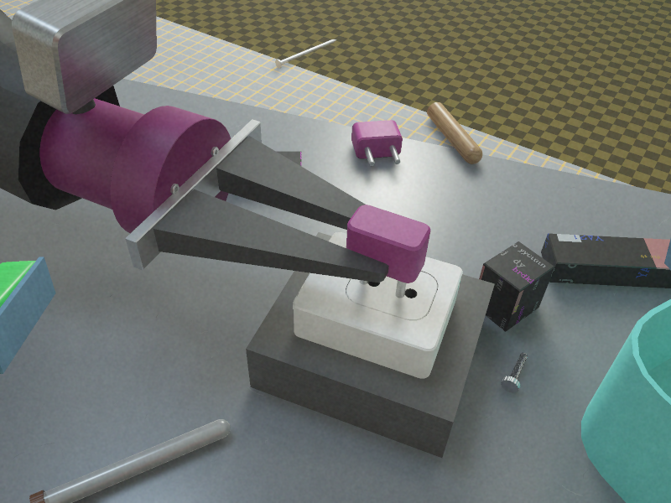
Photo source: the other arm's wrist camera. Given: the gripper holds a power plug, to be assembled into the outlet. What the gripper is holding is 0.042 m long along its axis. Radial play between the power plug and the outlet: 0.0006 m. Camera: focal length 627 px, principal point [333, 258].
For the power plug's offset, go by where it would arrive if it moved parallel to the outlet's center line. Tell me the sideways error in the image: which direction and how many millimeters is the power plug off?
Left, 5.0 mm
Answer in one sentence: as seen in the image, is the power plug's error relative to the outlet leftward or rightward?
Its error is leftward.
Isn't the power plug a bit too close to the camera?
Yes
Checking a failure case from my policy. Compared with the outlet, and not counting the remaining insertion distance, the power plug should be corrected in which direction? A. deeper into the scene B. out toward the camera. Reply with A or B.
A
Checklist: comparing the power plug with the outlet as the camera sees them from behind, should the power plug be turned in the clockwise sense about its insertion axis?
No
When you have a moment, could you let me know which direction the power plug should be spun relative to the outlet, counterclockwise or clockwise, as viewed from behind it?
Counterclockwise
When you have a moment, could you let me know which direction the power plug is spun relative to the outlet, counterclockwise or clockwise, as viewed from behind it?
Clockwise
